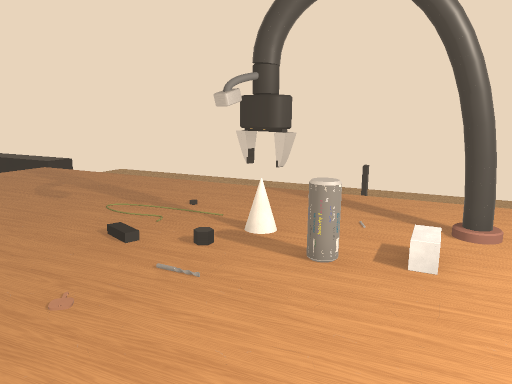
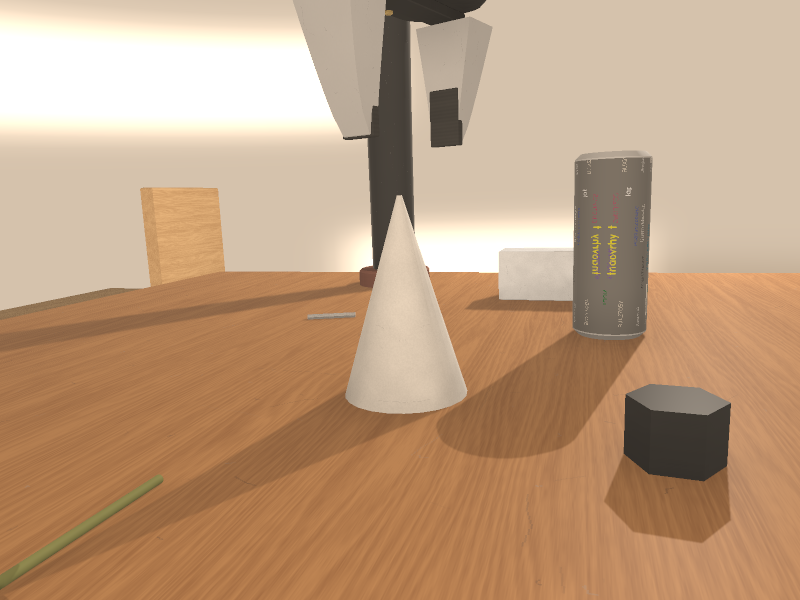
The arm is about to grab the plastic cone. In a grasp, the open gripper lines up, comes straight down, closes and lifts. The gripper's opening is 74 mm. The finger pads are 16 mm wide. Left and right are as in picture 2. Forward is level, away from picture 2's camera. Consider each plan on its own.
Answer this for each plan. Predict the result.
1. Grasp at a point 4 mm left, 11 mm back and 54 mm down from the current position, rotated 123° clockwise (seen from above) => It's held firmly, and lifts cleanly.
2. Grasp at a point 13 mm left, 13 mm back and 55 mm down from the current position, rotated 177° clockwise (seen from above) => It's held firmly, and lifts cleanly.
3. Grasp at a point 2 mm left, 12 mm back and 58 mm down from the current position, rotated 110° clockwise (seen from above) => It's held firmly, and lifts cleanly.
